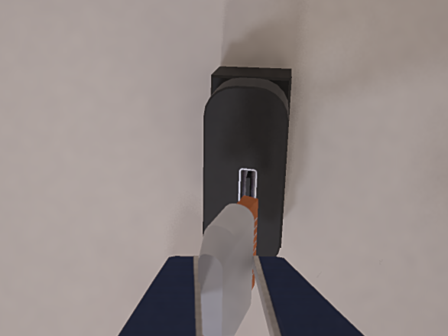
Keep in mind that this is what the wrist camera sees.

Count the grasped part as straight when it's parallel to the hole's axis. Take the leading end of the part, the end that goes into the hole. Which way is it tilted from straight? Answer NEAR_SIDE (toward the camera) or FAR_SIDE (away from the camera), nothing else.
NEAR_SIDE
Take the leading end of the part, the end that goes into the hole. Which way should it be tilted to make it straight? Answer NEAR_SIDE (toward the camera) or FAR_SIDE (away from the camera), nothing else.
FAR_SIDE
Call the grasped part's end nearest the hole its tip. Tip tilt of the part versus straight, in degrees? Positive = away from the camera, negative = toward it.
-3°
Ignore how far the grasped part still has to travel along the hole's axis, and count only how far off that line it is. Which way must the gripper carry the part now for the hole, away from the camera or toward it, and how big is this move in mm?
Away from the camera, 2.5 mm.
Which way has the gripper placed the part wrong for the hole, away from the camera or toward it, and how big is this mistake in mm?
Toward the camera, 2.5 mm.
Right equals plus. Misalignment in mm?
2.9 mm
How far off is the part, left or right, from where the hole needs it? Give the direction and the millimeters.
2.9 mm right
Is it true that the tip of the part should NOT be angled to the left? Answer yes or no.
no
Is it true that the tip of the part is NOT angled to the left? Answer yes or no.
yes
